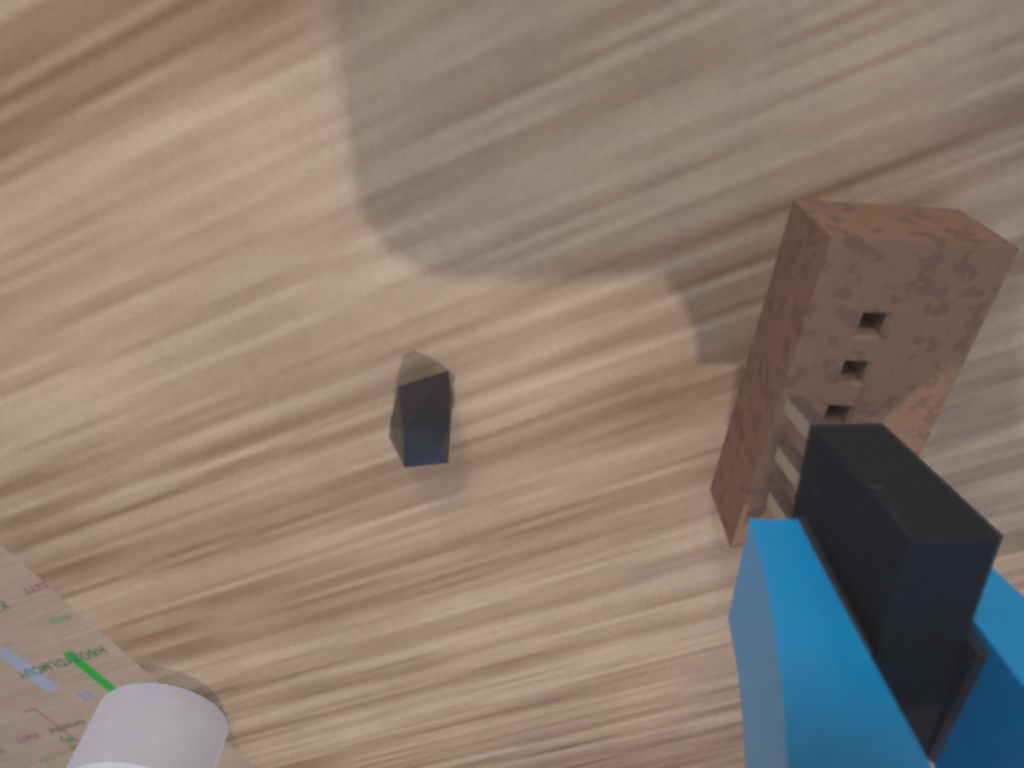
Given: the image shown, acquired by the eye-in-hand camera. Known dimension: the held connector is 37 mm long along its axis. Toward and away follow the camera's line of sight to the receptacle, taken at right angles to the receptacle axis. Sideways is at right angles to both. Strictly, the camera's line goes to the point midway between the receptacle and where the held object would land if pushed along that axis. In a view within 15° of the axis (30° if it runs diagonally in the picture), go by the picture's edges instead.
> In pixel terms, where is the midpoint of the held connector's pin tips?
[775, 497]
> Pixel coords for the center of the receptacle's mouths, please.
[837, 416]
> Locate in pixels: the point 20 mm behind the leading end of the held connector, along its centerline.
[835, 587]
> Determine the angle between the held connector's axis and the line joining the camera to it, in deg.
41°
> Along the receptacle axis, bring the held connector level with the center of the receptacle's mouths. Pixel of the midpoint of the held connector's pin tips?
[760, 464]
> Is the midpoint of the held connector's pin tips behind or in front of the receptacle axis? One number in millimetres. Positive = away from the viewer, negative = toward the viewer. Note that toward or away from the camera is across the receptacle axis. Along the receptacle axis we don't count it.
2.3
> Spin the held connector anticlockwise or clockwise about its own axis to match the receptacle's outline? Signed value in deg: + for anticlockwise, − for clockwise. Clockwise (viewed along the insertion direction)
-4
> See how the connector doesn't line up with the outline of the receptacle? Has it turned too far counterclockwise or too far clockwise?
counterclockwise
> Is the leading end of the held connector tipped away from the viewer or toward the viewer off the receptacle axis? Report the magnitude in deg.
Away, 5°
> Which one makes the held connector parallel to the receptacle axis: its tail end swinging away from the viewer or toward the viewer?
Away
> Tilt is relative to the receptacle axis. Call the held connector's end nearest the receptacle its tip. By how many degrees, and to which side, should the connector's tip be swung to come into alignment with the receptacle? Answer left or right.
6 degrees, right
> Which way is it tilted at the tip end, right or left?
left
